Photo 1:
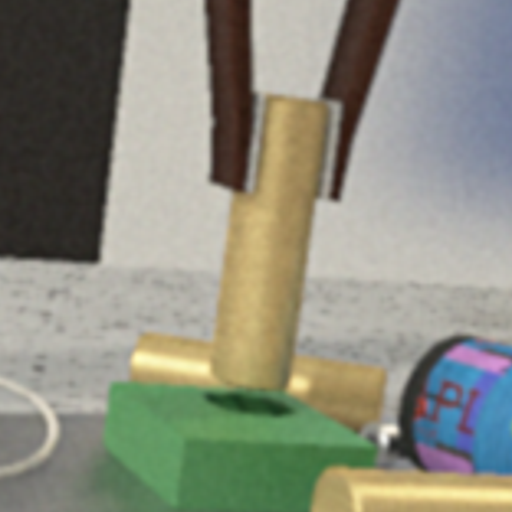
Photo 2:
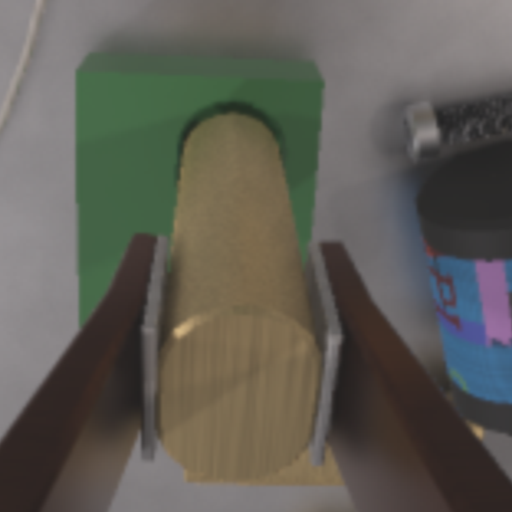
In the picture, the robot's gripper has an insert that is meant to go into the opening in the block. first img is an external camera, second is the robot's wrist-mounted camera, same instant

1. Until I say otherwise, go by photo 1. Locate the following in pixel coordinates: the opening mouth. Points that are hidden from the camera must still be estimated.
x=248, y=403
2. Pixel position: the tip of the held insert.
x=249, y=380
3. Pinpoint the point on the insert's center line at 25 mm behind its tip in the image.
x=259, y=303
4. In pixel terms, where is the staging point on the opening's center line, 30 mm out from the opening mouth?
x=260, y=311
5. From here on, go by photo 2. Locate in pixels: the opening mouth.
x=231, y=168
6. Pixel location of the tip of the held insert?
x=230, y=175
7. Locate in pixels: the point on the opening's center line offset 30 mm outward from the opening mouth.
x=232, y=217
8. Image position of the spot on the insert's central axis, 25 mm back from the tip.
x=231, y=217
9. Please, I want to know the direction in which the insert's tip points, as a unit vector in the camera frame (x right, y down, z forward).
[0.02, -0.22, 0.98]
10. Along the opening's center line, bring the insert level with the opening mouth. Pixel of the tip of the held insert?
x=229, y=165
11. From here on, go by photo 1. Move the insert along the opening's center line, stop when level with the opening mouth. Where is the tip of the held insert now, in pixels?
x=246, y=402
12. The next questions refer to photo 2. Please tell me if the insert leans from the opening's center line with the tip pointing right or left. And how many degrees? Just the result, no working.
0.0 deg
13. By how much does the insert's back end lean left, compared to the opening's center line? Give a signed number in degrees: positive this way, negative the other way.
0.0
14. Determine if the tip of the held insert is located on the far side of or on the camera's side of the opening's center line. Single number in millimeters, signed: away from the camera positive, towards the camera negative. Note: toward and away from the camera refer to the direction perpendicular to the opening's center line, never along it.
-1
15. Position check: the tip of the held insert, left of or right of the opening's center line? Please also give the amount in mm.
0 mm
